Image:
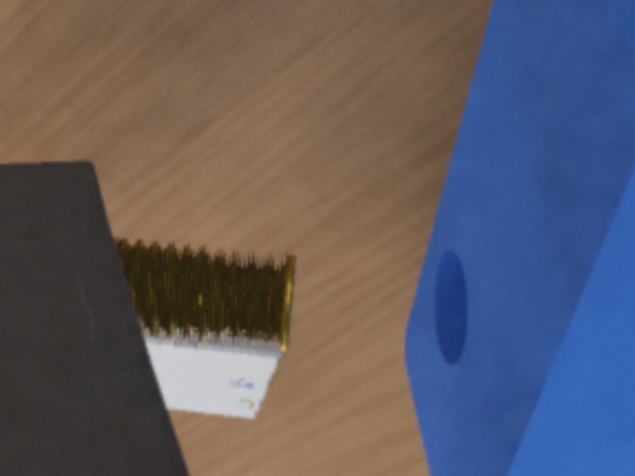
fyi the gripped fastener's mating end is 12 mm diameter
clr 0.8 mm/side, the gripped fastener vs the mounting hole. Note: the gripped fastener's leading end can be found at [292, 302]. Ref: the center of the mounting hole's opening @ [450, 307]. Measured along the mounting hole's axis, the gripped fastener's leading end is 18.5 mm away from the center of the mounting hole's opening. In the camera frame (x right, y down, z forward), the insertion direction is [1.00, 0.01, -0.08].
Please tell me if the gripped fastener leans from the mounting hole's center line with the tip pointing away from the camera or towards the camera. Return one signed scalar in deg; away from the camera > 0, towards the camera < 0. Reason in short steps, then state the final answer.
If it were straight, the gripped fastener would be seen about 82° from end-on
It's seen about 90° from end-on
Its rear end leans 90 - 82 = 8° away from the camera, so its tip points towards the camera
Final answer: -8
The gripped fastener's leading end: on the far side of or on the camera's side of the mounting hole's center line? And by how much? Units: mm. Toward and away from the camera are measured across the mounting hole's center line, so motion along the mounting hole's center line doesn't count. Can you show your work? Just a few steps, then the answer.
Tip at [292, 302], mounting hole at [450, 307]
Gap along the axis ≈ 18.5 mm
Pushed straight in, it lands at [454, 304]
Its miss has a component of 4.1 px towards the camera
Scale that way ≈ 2.5 px/mm
Offset = 4.1 / 2.5 = 1.6 mm
Final answer: Camera's side, 1.6 mm
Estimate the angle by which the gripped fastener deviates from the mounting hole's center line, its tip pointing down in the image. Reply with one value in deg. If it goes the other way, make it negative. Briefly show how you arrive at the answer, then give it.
Tip at [292, 302]
10 mm back along its center line: [206, 294]
If it were straight, that would be at [205, 301]
The difference has a component of 7.8 px up in the image
At about 8.48 px/mm, that's 7.8 / 8.48 = 0.9 mm
Its rear end leans asin(0.9 / 10) = 5° that way, so its tip points down in the image
Final answer: 5
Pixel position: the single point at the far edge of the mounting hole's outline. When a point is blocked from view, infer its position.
[434, 306]
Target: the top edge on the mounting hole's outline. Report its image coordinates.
[449, 249]
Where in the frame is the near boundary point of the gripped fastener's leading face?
[292, 302]
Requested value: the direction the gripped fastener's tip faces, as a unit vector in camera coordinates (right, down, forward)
[0.97, 0.09, -0.23]
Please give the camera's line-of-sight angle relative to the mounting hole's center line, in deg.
74°
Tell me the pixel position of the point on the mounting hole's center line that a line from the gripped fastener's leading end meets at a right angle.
[290, 305]
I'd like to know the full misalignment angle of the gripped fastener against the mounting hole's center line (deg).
10°
